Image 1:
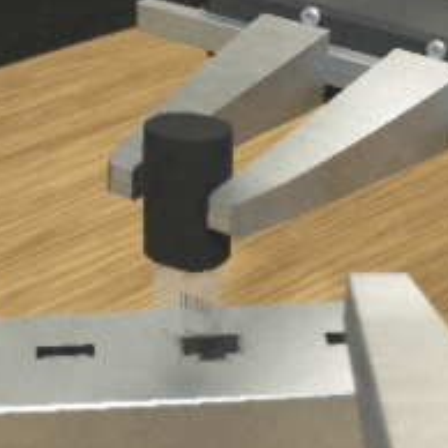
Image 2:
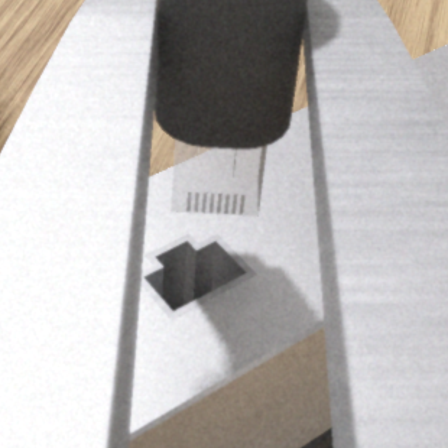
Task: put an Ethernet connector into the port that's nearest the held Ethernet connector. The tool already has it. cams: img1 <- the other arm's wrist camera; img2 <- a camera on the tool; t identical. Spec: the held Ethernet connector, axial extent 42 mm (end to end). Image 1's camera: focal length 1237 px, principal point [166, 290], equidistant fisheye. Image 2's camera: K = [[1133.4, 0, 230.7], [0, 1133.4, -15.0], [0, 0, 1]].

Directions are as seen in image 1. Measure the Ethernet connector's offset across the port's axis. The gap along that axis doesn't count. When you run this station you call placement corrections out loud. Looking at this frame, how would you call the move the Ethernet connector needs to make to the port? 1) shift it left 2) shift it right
2
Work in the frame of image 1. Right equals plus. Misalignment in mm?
-5.0 mm
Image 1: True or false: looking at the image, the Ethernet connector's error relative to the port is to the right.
False
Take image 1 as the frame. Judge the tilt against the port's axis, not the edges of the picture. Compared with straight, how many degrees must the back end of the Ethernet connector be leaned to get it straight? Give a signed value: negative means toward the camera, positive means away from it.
-2°
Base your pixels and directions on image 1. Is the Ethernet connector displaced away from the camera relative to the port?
No
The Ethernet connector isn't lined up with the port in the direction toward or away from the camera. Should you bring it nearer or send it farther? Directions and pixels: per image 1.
Farther
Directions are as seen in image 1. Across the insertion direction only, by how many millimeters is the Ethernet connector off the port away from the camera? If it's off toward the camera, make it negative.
-4.0 mm
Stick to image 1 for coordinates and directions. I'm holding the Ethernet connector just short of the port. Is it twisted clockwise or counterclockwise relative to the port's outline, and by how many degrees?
Clockwise, 37 degrees.
